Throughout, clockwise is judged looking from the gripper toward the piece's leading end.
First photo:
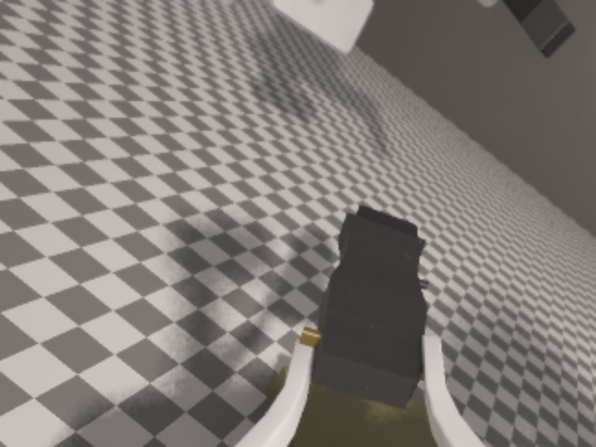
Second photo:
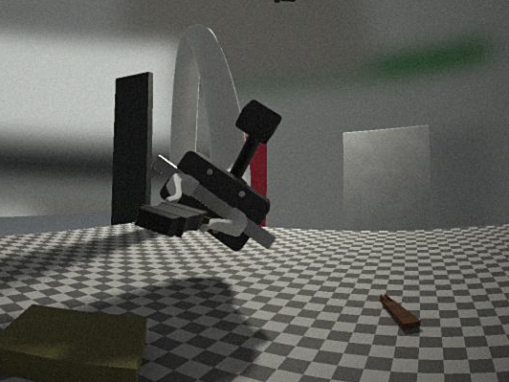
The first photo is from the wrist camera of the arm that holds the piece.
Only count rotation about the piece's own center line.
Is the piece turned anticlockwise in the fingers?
No
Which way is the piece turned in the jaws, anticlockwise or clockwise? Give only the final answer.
Clockwise
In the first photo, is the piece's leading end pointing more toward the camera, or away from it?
Away
